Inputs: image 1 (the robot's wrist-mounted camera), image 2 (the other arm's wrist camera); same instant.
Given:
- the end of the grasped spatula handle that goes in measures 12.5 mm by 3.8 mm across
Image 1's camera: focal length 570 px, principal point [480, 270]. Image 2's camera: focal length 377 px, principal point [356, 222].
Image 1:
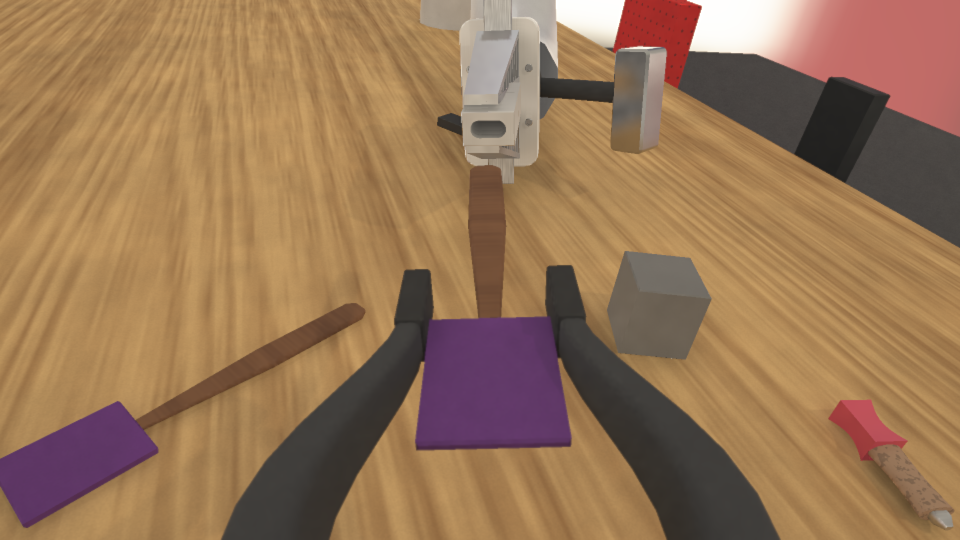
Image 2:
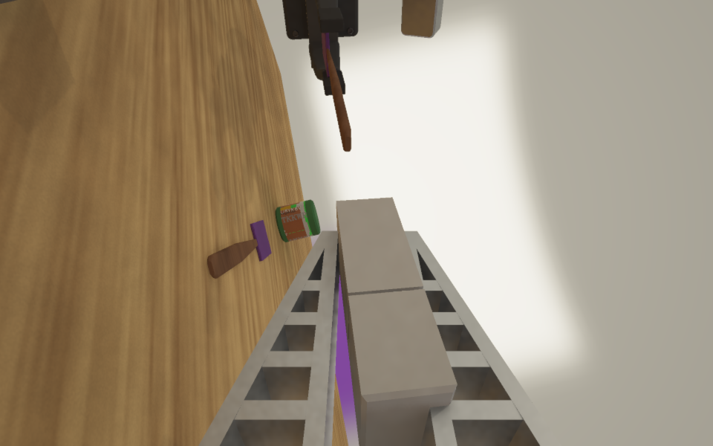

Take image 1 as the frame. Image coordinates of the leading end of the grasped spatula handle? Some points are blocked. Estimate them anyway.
[485, 167]
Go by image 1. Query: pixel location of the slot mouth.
[488, 129]
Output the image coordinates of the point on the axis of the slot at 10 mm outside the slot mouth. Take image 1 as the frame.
[485, 135]
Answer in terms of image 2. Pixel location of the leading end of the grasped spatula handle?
[348, 144]
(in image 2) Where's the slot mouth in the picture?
[363, 231]
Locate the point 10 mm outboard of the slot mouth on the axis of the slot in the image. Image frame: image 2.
[359, 213]
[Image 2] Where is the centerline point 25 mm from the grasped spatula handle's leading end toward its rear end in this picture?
[341, 115]
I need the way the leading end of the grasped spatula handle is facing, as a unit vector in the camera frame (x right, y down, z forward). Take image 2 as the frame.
[0.14, 0.69, -0.71]
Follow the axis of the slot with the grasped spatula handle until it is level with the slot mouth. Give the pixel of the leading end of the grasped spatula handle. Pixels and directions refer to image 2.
[365, 220]
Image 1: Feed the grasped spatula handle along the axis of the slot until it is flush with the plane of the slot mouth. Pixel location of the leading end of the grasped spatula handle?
[496, 128]
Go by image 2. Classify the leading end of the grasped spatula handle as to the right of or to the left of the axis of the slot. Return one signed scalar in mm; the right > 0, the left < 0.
1.1
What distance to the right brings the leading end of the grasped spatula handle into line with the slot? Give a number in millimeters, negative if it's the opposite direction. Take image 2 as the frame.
-1.1
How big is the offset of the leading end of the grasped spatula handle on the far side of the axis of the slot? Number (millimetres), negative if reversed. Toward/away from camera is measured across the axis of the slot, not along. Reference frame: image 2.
-4.2
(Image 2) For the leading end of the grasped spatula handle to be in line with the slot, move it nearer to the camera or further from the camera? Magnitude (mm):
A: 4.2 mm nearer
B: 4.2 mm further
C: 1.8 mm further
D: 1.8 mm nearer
B
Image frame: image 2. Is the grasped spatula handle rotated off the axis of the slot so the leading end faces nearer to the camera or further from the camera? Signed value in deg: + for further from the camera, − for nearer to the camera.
7
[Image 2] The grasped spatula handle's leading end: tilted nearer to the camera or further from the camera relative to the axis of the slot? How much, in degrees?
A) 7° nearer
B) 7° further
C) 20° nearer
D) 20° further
B
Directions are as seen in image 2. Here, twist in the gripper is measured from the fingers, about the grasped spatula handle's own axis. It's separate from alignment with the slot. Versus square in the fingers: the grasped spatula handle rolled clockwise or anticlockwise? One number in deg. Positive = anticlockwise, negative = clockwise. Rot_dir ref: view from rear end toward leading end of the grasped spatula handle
0
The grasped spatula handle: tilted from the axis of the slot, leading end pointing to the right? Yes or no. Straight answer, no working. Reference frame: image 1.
no
